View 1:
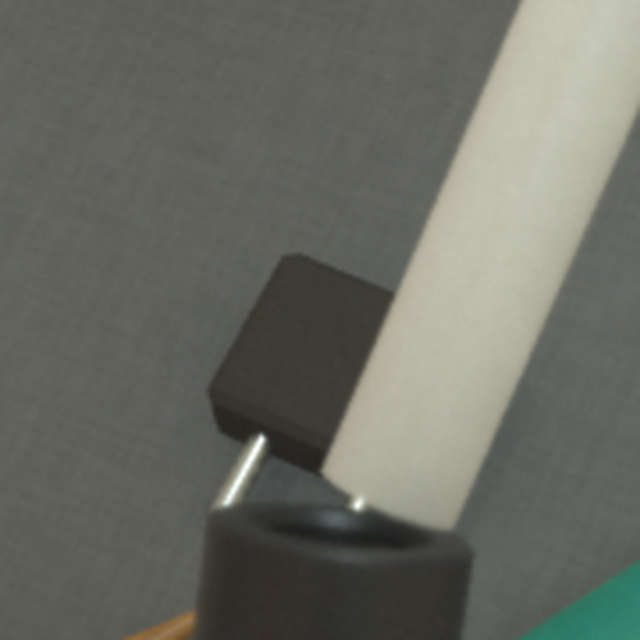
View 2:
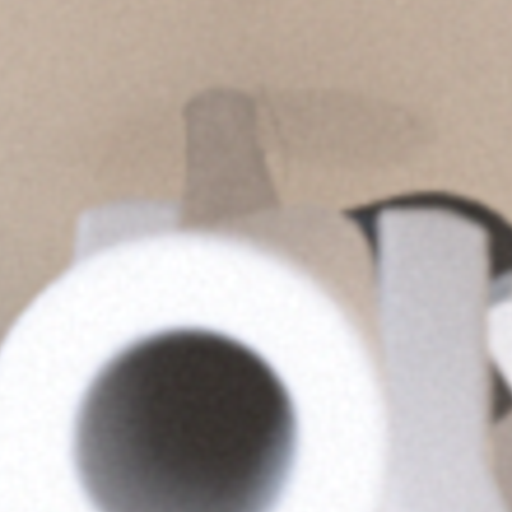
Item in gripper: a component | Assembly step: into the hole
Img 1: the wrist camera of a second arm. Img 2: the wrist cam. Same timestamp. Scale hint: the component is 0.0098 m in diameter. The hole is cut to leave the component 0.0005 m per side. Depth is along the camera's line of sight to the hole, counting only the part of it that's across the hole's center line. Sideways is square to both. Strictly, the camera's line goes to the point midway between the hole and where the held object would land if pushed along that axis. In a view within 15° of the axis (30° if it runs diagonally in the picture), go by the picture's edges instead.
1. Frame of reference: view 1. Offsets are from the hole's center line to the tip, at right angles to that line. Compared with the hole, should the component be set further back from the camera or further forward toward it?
Further forward

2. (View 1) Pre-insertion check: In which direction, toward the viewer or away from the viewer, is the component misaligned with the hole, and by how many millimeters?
Away from the viewer, 7 mm

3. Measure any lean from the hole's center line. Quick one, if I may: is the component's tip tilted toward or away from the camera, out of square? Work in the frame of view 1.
Away

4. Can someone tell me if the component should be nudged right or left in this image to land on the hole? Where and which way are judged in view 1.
It should be nudged left.
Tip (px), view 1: (388, 497)
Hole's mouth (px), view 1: (341, 528)
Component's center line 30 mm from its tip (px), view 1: (566, 87)
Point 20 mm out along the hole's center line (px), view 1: (382, 225)
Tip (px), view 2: (305, 272)
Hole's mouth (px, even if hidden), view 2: (312, 371)
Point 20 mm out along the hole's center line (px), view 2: (227, 411)
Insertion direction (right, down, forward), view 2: [0.27, 0.00, 0.96]
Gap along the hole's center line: 1 mm
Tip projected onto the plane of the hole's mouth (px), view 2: (310, 270)
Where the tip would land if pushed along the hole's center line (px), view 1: (385, 517)
